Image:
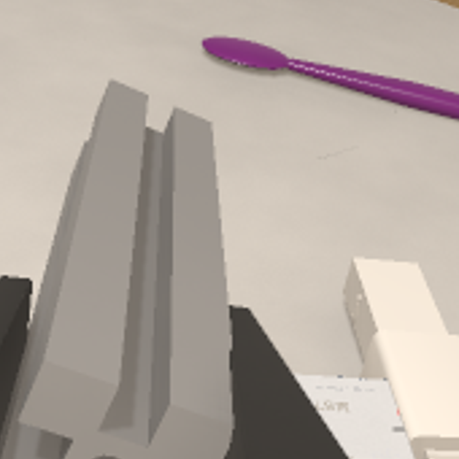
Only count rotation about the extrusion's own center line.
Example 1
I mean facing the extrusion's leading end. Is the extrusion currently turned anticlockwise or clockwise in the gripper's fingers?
Anticlockwise

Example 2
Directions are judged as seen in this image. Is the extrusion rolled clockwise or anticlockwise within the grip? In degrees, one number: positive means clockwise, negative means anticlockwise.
15
